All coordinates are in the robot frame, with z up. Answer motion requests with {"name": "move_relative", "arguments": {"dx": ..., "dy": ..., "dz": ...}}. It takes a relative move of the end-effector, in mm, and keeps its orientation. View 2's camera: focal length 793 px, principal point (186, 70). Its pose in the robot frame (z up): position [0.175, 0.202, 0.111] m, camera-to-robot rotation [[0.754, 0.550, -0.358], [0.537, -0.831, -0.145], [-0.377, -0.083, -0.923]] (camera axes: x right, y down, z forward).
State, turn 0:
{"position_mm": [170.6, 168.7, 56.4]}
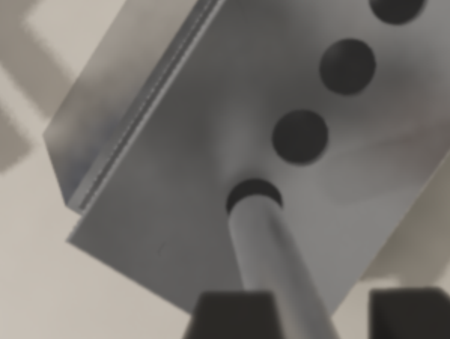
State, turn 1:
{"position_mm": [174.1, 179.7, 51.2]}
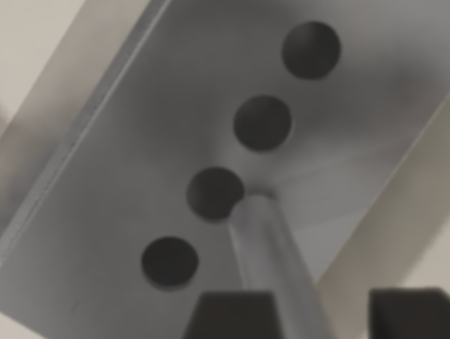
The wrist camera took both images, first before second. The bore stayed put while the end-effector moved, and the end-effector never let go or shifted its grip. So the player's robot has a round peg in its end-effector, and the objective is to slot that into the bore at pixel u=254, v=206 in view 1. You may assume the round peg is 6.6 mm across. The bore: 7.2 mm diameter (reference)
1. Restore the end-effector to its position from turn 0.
{"name": "move_relative", "arguments": {"dx": -3.5, "dy": -11.0, "dz": 5.2}}
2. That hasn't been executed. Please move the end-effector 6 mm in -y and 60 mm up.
{"name": "move_relative", "arguments": {"dx": 0.0, "dy": -6.0, "dz": 60.0}}
